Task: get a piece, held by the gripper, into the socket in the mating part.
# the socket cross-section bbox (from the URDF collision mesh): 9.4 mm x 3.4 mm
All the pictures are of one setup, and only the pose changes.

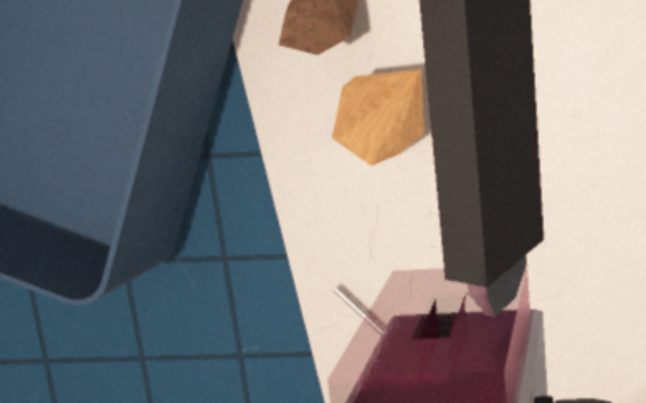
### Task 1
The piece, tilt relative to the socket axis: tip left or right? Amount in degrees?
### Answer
0.0°
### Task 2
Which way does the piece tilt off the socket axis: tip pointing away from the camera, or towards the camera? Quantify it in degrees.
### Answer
0.0°
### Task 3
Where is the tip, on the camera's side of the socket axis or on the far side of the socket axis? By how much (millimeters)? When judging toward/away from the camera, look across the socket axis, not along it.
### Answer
Camera's side, 4.3 mm
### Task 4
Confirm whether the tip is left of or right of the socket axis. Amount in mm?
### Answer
Right, 6.5 mm
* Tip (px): (500, 306)
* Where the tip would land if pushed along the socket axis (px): (502, 323)
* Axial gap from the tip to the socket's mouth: 2.1 mm

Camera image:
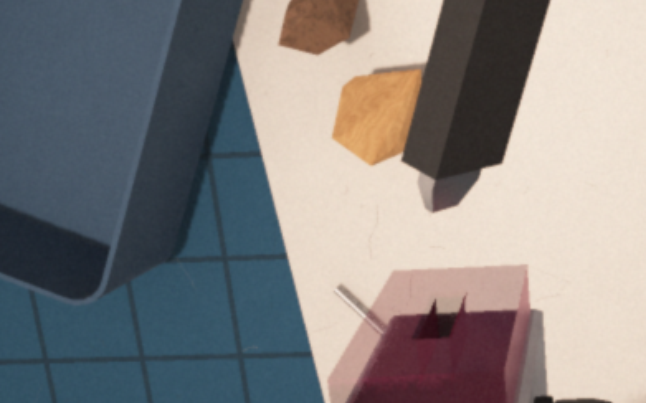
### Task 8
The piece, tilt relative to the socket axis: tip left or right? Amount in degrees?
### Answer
Left, 18.5°
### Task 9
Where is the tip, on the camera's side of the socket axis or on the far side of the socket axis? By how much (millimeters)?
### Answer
Far side, 3.9 mm
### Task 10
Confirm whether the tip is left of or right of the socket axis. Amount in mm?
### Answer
Right, 1.1 mm
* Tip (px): (441, 207)
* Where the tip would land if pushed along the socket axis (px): (449, 296)
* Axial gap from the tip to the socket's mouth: 11.4 mm

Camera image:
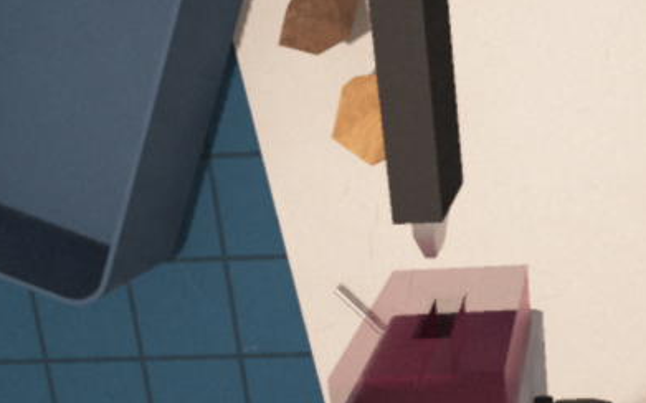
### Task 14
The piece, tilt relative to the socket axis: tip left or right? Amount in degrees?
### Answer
0.0°
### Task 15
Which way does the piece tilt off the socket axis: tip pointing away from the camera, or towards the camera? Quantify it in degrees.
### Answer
0.0°
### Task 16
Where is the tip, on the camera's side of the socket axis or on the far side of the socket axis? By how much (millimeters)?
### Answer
0.0 mm
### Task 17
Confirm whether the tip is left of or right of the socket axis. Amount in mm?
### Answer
0.0 mm
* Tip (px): (435, 249)
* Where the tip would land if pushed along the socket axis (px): (441, 313)
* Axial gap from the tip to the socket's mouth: 7.9 mm

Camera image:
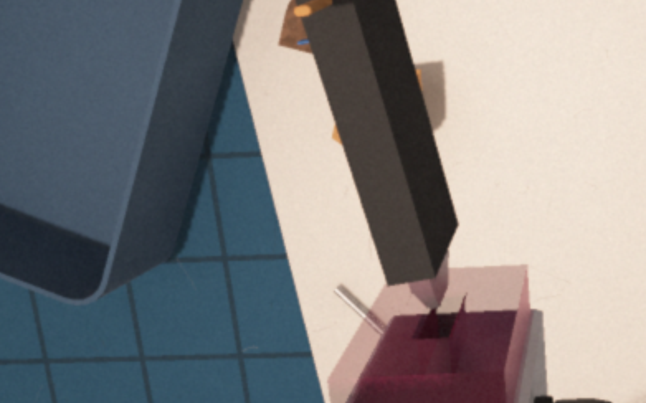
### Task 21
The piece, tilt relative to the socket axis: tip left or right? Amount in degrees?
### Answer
Right, 9.6°
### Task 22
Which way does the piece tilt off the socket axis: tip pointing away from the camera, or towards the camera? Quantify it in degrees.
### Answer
Away, 1.5°
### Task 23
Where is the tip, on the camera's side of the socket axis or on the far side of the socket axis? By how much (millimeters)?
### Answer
Camera's side, 0.3 mm
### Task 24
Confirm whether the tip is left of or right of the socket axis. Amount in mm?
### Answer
Left, 0.1 mm
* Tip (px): (439, 297)
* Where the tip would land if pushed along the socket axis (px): (440, 315)
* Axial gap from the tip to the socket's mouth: 2.3 mm

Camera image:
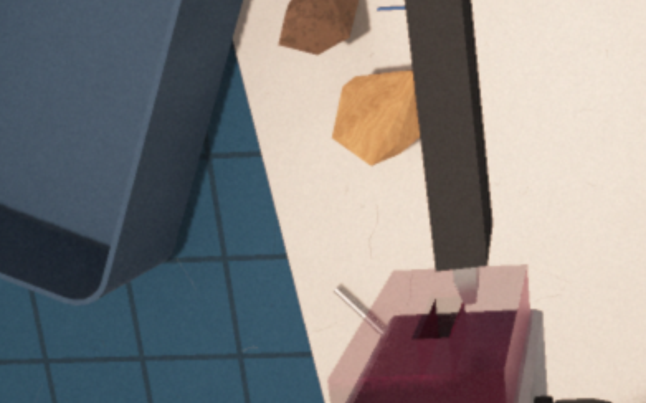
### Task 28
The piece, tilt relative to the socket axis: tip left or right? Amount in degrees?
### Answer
Right, 1.0°
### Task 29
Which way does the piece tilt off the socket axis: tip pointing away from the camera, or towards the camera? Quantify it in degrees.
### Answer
Towards, 2.4°
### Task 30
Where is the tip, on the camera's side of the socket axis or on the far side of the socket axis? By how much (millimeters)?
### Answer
Camera's side, 4.9 mm
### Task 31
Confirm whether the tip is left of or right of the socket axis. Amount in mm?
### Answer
Right, 3.4 mm
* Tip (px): (471, 295)
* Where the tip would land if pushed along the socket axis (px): (474, 330)
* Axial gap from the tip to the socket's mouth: 4.3 mm

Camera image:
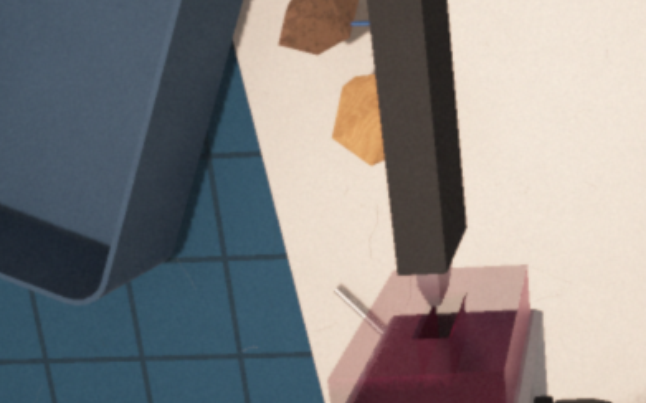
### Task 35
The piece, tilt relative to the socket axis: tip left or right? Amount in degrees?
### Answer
Right, 0.1°
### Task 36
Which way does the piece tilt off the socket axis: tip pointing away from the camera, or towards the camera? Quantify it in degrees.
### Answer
Towards, 0.2°
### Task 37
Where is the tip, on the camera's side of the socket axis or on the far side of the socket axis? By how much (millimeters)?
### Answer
Camera's side, 0.4 mm
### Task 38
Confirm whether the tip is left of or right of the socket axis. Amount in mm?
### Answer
0.0 mm
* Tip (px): (439, 296)
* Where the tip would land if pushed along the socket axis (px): (441, 315)
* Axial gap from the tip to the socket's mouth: 2.4 mm

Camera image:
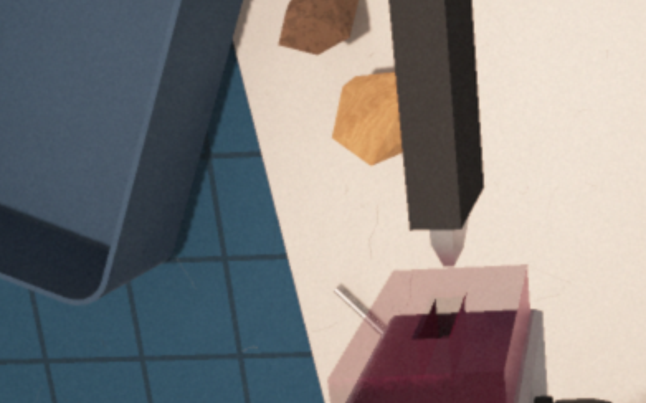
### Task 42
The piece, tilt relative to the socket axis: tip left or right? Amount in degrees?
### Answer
Left, 0.6°
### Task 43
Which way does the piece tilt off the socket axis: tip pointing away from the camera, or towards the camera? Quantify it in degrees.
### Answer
0.0°
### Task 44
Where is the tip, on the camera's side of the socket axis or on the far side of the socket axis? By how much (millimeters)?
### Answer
Camera's side, 3.9 mm
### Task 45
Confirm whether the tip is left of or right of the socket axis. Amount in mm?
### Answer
Right, 1.9 mm
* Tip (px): (453, 257)
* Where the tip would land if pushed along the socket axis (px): (460, 328)
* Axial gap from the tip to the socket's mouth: 8.5 mm

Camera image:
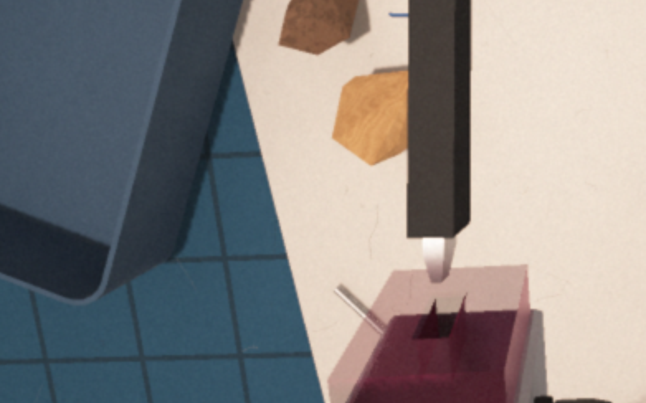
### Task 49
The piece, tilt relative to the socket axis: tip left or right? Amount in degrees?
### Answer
Left, 5.6°
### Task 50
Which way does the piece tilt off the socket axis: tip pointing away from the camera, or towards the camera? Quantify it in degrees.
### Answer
Towards, 14.3°
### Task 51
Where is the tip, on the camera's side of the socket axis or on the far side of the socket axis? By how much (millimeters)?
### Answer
Far side, 3.2 mm
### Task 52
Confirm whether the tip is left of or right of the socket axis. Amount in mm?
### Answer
Right, 0.2 mm
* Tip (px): (440, 279)
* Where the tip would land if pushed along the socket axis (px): (442, 300)
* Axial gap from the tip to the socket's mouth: 2.7 mm
